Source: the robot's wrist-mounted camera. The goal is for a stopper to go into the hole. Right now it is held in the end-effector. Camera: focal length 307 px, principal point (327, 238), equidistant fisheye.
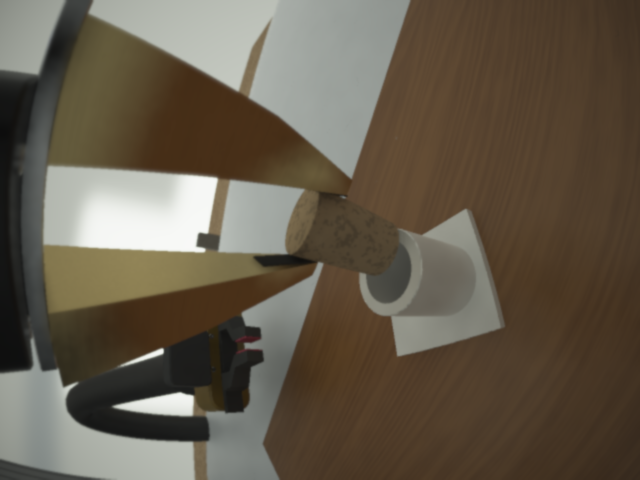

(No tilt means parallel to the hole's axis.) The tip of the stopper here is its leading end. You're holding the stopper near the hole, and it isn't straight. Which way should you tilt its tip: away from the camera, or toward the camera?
away
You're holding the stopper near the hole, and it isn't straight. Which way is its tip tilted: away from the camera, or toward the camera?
toward
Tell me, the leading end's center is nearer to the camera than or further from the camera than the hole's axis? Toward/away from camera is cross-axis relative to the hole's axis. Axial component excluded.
Further
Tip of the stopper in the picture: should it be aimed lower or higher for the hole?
higher
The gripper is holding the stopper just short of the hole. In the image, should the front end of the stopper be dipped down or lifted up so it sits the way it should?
up
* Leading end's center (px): (380, 248)
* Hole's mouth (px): (387, 271)
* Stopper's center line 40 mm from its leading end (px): (301, 219)
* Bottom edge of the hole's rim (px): (380, 302)
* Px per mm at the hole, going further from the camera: 1.5
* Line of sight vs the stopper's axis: 56°
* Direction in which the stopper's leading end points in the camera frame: [0.86, 0.31, 0.40]
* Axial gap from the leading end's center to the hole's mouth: 2.5 mm
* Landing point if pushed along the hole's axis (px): (384, 249)
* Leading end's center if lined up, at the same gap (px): (383, 271)
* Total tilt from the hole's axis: 11°
